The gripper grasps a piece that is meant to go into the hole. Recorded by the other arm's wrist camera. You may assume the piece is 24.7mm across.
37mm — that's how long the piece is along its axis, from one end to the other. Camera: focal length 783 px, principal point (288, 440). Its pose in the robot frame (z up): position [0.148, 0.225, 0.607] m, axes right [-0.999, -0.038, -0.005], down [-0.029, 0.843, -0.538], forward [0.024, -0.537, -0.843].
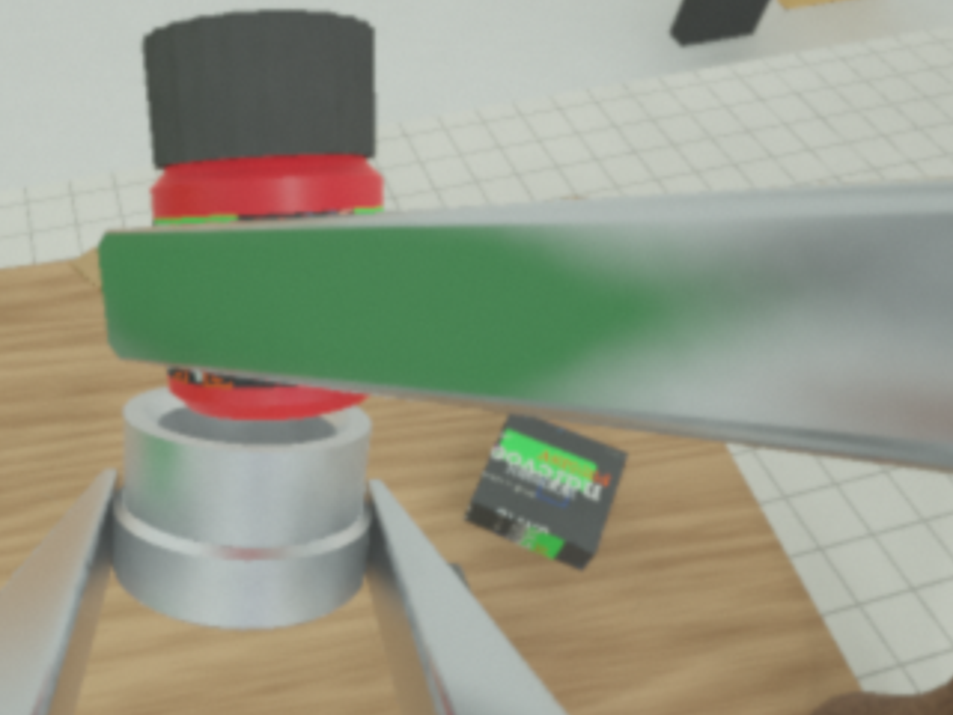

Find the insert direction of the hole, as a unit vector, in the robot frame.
[0.05, 0.64, -0.77]

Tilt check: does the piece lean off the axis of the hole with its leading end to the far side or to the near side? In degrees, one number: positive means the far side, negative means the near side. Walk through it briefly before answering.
If it were straight, the piece would be seen about 75° from end-on
It's seen about 77° from end-on
Its tail end leans 77 - 75 = 2° to the far side, so its leading end points to the near side
So: -2

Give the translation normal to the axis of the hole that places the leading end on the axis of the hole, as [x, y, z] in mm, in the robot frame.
[4.9, -19.1, -15.5]

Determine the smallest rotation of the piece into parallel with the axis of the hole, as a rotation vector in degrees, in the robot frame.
[-1, -5, -4]

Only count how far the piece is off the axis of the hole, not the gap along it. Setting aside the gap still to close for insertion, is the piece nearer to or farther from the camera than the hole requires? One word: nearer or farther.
nearer

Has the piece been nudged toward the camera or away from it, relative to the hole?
Toward it

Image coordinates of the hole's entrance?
(248, 412)

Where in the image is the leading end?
(278, 396)

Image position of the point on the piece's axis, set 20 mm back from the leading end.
(268, 215)

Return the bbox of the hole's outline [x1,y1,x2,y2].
[157, 389, 338, 440]

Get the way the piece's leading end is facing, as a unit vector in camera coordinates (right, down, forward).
[0.05, 0.96, 0.28]

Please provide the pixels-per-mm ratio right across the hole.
6.8

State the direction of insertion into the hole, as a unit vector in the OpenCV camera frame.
[-0.07, 0.95, 0.31]

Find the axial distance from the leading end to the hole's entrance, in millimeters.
9.2

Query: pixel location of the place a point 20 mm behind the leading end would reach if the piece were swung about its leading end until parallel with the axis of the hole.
(290, 215)

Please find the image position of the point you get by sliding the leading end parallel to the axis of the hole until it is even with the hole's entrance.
(273, 471)

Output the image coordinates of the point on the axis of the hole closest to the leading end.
(251, 351)
